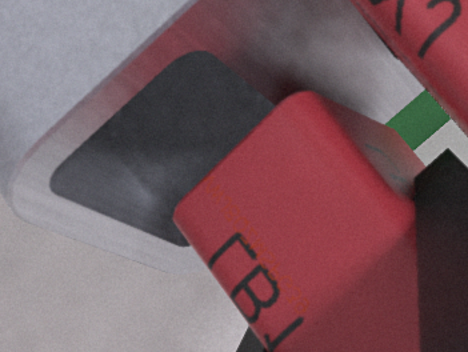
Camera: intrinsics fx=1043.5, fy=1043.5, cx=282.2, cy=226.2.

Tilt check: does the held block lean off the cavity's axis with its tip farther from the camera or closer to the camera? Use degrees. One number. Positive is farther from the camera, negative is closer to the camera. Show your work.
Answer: If it were straight, the held block would be seen about 64° from end-on
It's seen about 69° from end-on
Its rear end leans 69 - 64 = 5° farther from the camera, so its tip points closer to the camera
=> -5
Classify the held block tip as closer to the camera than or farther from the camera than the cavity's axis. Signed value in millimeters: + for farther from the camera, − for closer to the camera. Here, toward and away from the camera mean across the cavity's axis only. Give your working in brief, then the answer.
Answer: Tip at (291, 169), cavity at (193, 161)
Gap along the axis ≈ 4.3 mm
Pushed straight in, it lands at (276, 150)
Its miss has a component of 40.9 px farther from the camera
Scale that way ≈ 3.12 px/mm
Offset = 40.9 / 3.12 = 13.1 mm
=> 13.1
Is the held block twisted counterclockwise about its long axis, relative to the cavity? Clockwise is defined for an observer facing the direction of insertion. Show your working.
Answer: Across its tip, its midline runs from (234, 224) to (352, 112)
Matched to the cavity, that would run from (229, 223) to (355, 114)
So it's rolled about 7° counterclockwise
=> Yes
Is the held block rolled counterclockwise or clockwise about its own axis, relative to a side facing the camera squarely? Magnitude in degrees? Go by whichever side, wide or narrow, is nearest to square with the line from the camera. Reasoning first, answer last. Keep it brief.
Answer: Across its tip, its midline runs from (234, 224) to (352, 112)
Square to the camera, that would run from (226, 221) to (357, 117)
So it's rolled about 14° counterclockwise
=> Counterclockwise, 14 deg
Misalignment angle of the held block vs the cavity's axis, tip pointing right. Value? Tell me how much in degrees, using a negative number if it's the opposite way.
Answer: -1
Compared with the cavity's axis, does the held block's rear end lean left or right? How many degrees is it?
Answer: Right, 1 deg
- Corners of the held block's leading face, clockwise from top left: (165, 214), (296, 86), (396, 132), (288, 232)
